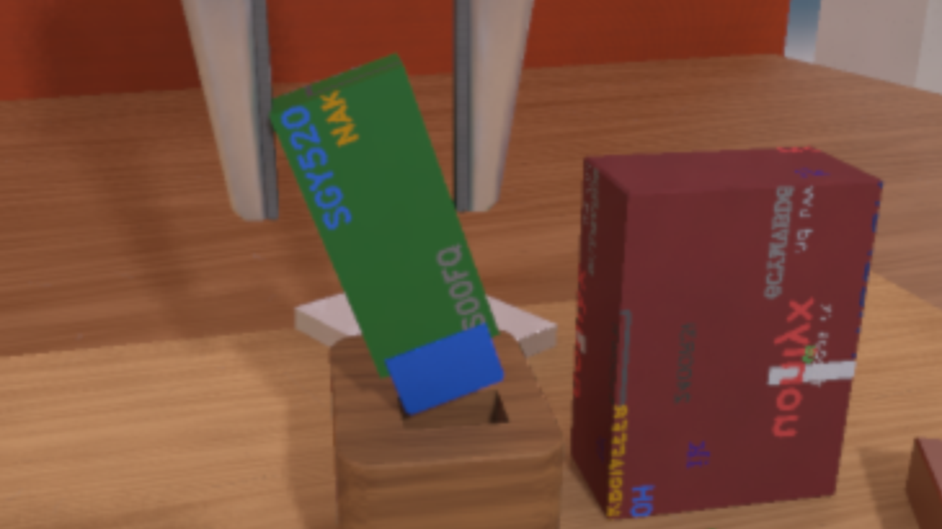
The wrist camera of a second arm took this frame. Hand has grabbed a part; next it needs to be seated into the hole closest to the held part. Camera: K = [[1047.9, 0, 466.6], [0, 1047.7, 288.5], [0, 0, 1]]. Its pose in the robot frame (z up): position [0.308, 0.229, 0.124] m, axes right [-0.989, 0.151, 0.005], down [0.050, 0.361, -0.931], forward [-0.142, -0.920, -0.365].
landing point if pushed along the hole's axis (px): (451,404)
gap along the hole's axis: 4.4 mm
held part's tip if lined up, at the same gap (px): (452,386)
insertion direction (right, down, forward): [-0.01, 0.93, 0.36]
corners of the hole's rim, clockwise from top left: (397,396), (497,389), (510,423), (403,430)
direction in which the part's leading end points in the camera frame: [0.31, 0.85, 0.42]
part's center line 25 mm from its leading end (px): (403,257)

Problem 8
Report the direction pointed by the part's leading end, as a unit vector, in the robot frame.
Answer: [-0.33, -0.03, -0.94]
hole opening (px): (452,409)
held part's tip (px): (451,381)

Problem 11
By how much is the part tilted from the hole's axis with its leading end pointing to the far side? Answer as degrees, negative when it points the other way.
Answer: 4

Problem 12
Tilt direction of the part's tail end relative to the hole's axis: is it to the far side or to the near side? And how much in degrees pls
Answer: 4° to the near side

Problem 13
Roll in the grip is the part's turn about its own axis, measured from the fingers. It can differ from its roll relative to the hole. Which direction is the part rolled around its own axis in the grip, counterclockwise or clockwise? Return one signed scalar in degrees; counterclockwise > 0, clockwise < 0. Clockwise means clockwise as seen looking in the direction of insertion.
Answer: 0

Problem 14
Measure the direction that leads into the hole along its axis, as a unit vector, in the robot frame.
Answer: [0.00, 0.00, -1.00]

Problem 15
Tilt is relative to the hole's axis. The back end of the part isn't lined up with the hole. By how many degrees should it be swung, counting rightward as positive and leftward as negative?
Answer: +19°

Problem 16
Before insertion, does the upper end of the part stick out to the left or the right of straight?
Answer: left
